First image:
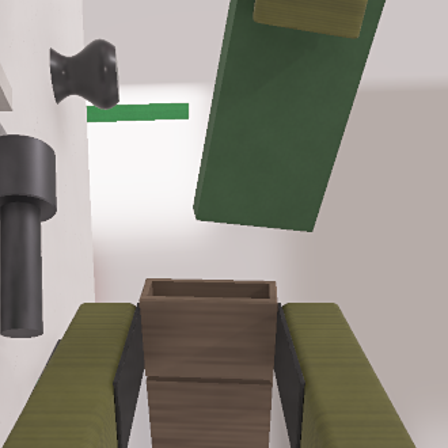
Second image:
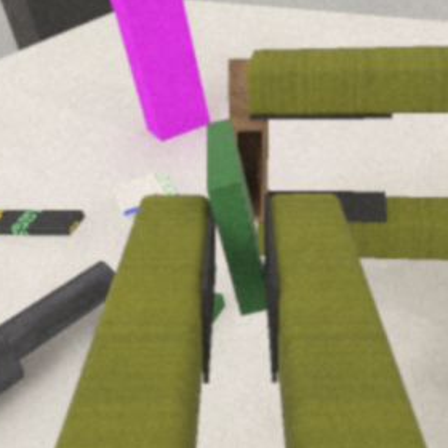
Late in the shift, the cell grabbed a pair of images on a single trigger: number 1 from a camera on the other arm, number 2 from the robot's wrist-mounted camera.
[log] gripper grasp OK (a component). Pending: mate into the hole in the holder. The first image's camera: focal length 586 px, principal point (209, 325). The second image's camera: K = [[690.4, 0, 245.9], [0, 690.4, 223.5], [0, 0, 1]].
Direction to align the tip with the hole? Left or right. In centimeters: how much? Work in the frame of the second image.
Right, 0.49 cm
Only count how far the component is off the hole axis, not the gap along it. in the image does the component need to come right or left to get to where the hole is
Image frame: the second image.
right
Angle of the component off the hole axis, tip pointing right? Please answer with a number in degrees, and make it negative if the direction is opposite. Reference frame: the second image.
-2
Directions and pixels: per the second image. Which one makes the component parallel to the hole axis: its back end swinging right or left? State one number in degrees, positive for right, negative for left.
-2
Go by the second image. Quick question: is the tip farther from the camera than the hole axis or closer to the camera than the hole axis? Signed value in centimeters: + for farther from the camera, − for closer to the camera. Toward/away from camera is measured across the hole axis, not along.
-0.96
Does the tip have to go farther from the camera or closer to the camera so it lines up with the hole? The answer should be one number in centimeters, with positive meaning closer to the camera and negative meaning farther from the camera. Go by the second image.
-0.96
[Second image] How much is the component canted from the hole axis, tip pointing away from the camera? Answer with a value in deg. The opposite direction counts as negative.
11
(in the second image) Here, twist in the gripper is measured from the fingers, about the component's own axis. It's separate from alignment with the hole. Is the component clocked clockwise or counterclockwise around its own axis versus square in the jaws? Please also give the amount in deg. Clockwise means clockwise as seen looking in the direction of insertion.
Counterclockwise, 13°
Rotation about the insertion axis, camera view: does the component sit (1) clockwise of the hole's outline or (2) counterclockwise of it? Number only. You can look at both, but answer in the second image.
2
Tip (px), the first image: (252, 220)
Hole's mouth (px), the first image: (209, 289)
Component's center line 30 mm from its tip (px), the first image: (288, 77)
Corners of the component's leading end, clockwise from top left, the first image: (192, 208), (304, 220), (312, 232), (195, 220)
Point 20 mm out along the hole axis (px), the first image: (208, 205)
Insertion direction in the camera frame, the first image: [0.01, 0.83, 0.55]
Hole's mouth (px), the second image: (249, 175)
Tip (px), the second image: (230, 170)
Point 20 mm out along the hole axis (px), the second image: (252, 213)
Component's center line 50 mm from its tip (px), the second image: (239, 250)
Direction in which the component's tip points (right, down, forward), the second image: [-0.06, -0.36, 0.93]
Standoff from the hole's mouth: 1.44 cm
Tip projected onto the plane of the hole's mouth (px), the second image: (229, 145)
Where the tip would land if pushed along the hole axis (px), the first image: (250, 278)
